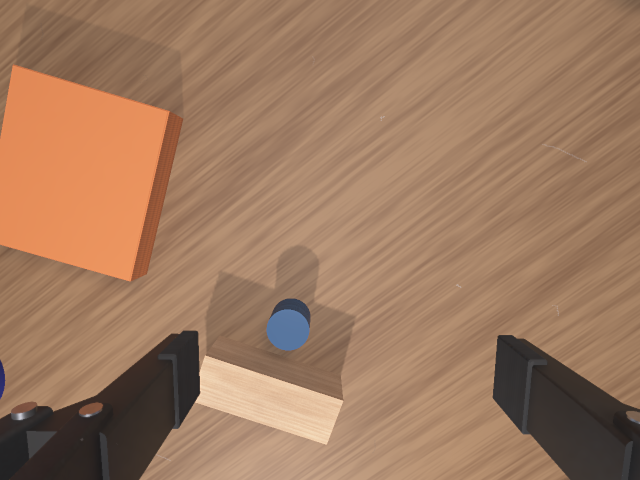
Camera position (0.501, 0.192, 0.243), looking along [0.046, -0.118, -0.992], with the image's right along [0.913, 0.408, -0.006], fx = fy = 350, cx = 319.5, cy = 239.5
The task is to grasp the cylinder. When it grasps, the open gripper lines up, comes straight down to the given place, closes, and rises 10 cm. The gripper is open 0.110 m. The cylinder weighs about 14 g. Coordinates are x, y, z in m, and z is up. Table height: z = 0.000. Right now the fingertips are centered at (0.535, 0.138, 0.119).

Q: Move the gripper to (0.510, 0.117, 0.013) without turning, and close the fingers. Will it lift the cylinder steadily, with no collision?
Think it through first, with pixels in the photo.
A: Open fingertips: (208, 301) and (370, 304)
Their height above the table: 0.013 m
Way in: clear.
The fingers overlap it by 0.012 m from their tips.
Width at the pads: 0.026 m
Once gripped, the pads press on it about 10° from head-on.
Weight: about 14 g
Center of mass: (289, 323), 0.009 m horizontally from the middle of where it's gripped
The pads can hold that.
Answer: Yes

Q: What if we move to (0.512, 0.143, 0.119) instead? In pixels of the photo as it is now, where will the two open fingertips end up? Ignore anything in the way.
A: (147, 327) and (445, 331)

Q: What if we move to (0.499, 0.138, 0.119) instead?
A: (109, 324) and (407, 329)
